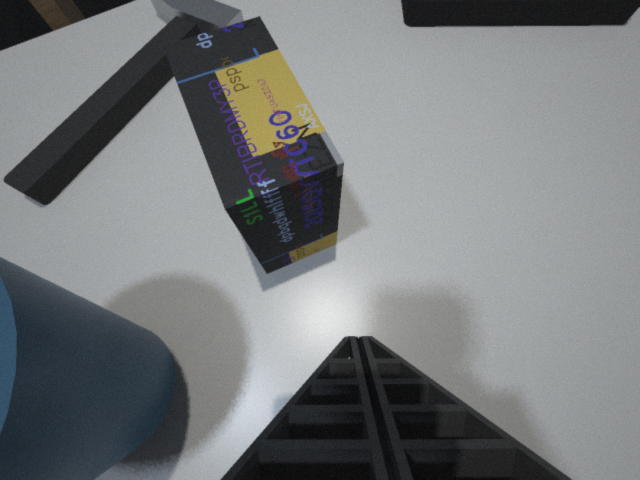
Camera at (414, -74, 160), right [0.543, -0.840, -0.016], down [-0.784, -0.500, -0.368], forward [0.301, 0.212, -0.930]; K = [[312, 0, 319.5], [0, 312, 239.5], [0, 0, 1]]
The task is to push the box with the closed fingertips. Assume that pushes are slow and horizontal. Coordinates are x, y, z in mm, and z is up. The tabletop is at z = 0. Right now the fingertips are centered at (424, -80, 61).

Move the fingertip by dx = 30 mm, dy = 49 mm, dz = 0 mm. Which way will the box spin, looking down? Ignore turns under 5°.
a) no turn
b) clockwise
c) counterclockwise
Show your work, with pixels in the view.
The push goes from (358, 345) to (284, 195).
In the view, it goes mostly up.
The center of mass is at (263, 161). Projected to the push's height, it's at (253, 126).
The push's line passes through the center of mass.
Pushing up, through the center of mass, slides it with almost no turn.
Answer: a

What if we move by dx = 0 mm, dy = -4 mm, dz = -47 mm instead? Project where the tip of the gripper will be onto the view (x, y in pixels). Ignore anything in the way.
(355, 356)

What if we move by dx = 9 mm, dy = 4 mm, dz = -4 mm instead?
(358, 315)
